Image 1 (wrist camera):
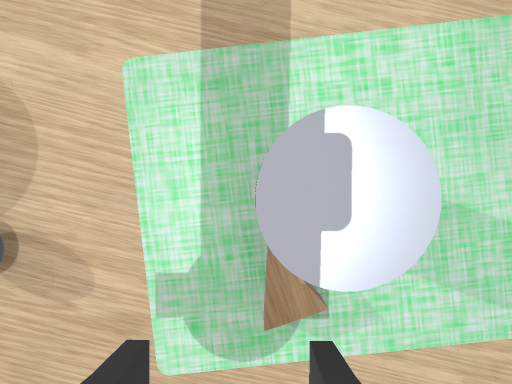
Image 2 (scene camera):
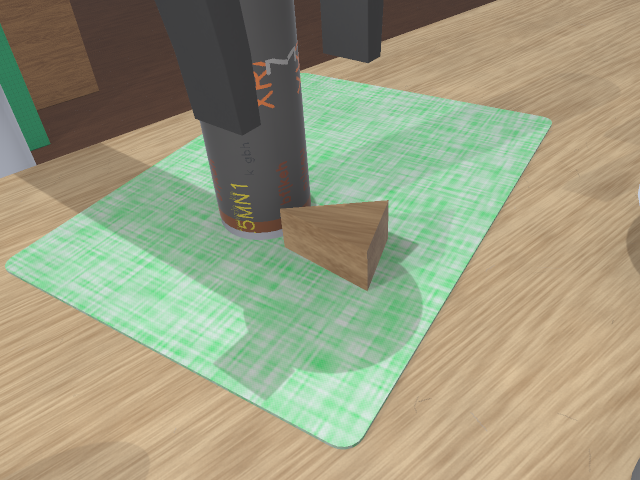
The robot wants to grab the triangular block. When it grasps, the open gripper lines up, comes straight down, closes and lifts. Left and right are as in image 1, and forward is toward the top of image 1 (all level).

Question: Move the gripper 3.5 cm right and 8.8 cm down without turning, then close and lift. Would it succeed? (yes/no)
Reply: yes

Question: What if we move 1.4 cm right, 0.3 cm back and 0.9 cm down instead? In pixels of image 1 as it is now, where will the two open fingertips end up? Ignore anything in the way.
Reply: (190, 366) and (340, 367)

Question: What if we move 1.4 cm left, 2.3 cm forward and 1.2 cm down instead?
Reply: (122, 298) and (269, 299)
